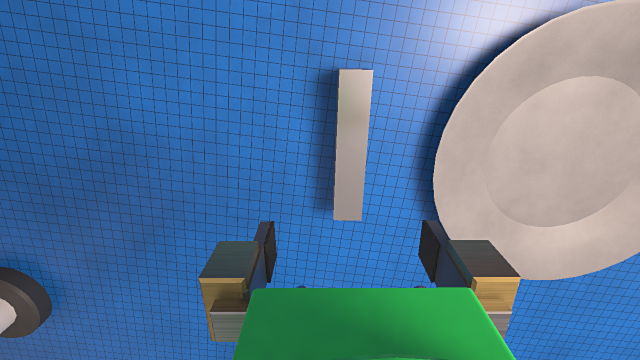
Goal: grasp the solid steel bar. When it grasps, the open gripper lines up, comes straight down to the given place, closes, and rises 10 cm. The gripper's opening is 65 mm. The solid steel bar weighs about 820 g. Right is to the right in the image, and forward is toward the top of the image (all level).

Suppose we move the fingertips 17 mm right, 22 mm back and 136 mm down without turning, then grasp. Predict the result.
It's held firmly, and lifts cleanly.
